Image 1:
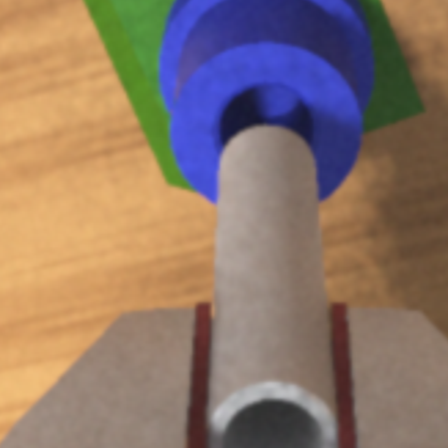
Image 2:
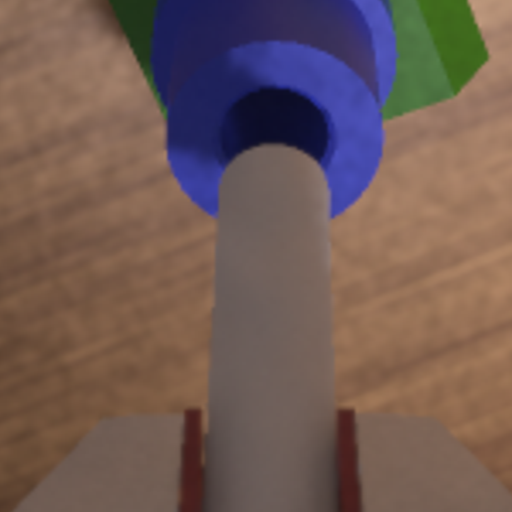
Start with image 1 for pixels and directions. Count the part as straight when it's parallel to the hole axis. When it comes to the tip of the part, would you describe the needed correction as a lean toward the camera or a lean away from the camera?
Toward
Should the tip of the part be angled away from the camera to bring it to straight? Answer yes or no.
no
